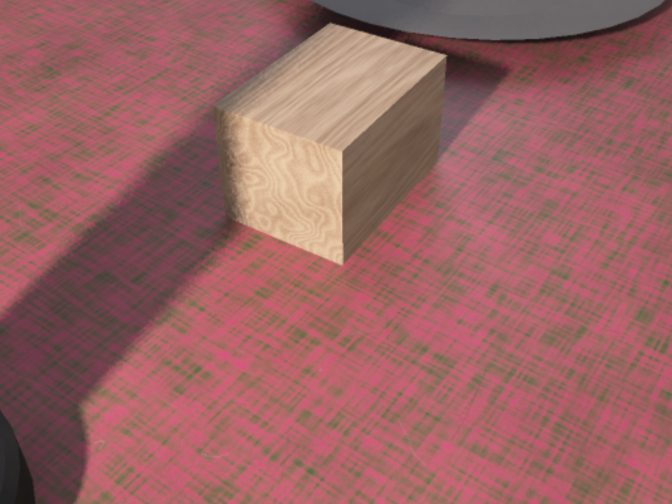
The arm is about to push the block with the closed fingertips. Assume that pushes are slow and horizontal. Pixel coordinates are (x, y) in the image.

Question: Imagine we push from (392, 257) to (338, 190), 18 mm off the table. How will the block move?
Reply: It slides, and turns clockwise by about 20° (seen from above).

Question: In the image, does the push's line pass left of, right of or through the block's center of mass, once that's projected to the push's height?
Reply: Left of it

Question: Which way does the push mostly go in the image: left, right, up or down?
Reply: up
